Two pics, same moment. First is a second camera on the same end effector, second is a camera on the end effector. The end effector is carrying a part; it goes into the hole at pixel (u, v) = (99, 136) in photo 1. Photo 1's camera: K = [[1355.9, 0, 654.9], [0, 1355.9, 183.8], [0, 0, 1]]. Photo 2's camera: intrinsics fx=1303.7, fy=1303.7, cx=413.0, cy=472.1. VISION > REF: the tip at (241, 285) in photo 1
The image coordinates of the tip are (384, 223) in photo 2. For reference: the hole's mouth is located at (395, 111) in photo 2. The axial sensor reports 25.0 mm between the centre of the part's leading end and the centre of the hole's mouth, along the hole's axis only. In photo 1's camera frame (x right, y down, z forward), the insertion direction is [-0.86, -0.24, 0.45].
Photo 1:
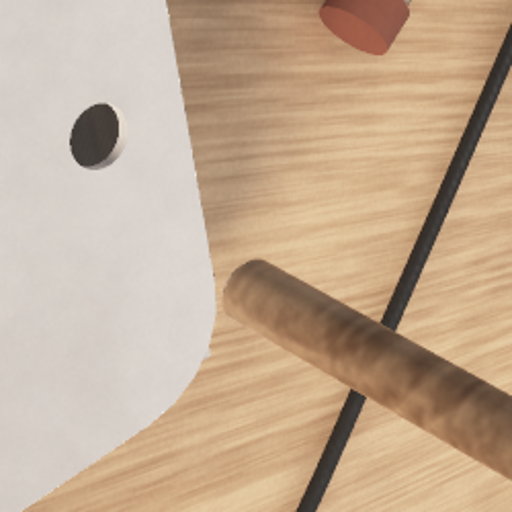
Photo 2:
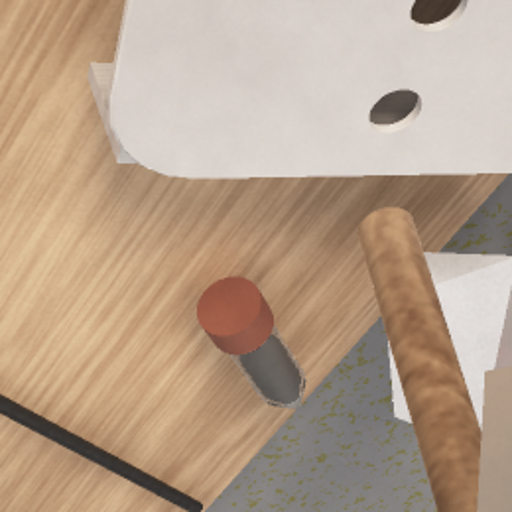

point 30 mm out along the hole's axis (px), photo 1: (275, 194)
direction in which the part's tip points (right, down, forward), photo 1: [-0.84, -0.37, 0.40]
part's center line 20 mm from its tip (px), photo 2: (417, 333)
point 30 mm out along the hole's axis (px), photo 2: (468, 259)
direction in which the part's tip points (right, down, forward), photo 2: [-0.23, -0.82, 0.53]
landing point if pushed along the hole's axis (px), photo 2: (325, 97)
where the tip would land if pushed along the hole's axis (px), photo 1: (101, 232)
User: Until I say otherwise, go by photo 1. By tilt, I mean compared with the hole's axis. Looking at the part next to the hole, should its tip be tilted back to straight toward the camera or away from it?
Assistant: Its tip should be tilted back away from the camera.
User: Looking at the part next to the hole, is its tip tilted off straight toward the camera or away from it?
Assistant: Its tip is tilted off toward the camera.
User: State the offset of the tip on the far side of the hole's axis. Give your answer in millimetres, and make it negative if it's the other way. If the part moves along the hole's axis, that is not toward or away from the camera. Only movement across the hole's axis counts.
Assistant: 6
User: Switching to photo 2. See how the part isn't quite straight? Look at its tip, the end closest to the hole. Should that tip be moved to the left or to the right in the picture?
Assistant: Left
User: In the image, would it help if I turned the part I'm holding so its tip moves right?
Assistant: No
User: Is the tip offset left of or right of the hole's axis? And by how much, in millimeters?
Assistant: 8 mm left
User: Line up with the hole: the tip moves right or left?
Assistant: right
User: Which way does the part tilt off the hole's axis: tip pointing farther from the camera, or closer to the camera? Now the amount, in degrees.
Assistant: 6° farther
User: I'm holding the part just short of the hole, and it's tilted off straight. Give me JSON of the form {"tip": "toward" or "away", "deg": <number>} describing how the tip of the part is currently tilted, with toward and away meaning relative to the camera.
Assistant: {"tip": "away", "deg": 6}
